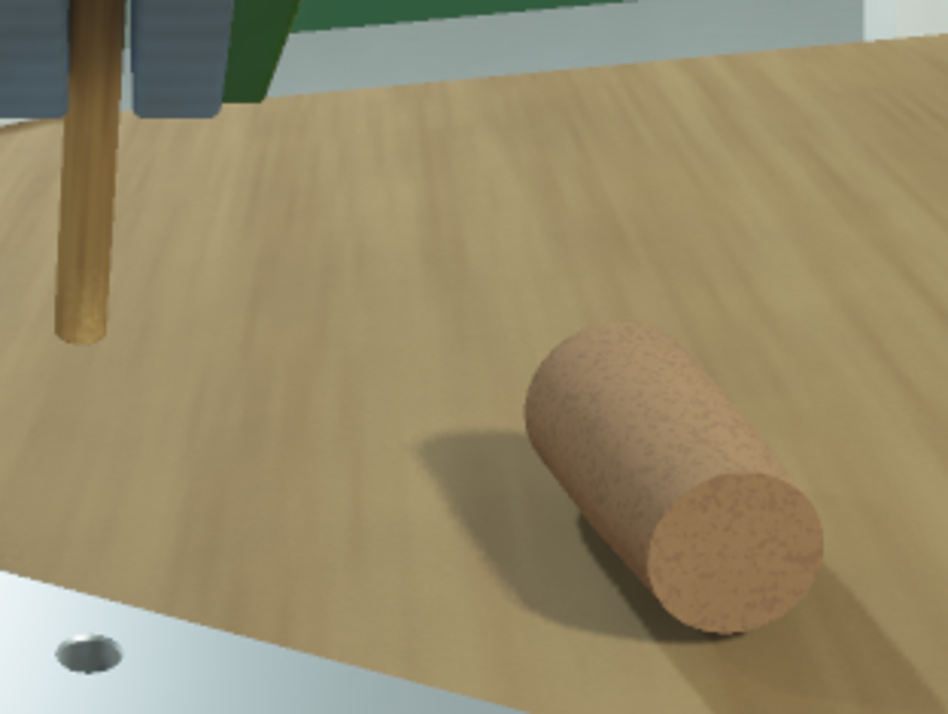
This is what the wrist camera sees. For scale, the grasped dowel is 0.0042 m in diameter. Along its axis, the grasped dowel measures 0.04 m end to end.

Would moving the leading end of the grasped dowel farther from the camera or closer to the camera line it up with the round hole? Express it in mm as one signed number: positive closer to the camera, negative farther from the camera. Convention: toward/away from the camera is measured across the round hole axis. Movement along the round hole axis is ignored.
-0.2
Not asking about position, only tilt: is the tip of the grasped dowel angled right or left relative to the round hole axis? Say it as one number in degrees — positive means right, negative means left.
-3
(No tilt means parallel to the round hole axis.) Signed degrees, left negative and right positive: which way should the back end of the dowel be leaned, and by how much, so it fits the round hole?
-3°
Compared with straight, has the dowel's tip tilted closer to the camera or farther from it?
Farther from the camera.
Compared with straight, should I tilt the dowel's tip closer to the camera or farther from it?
Closer to the camera.
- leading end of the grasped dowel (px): (79, 333)
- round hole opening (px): (89, 653)
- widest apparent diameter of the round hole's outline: 61 px
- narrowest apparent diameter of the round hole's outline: 35 px
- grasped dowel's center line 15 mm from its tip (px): (89, 159)
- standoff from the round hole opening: 29.9 mm
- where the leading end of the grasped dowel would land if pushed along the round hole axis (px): (83, 655)
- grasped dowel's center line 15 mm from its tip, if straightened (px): (77, 153)
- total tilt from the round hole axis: 6 deg
